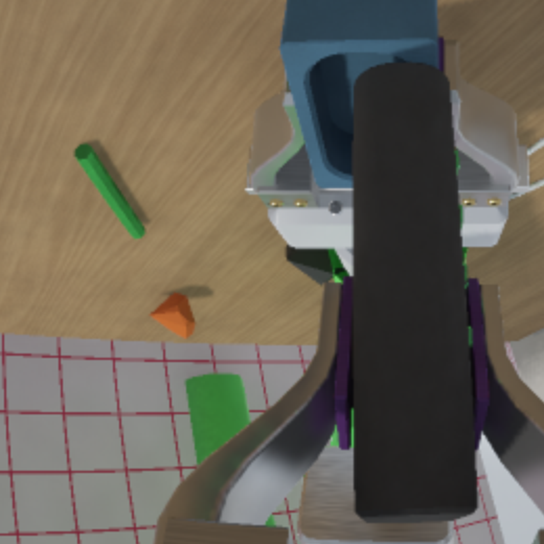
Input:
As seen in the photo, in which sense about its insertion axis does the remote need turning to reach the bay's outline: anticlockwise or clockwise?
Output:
anticlockwise
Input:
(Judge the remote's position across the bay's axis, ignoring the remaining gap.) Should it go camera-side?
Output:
No.
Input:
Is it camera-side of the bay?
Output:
Yes.
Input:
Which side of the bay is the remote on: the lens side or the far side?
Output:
the lens side
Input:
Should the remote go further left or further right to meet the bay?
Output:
left
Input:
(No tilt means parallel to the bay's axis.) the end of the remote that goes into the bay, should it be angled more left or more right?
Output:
right
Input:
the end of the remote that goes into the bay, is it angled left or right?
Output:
left
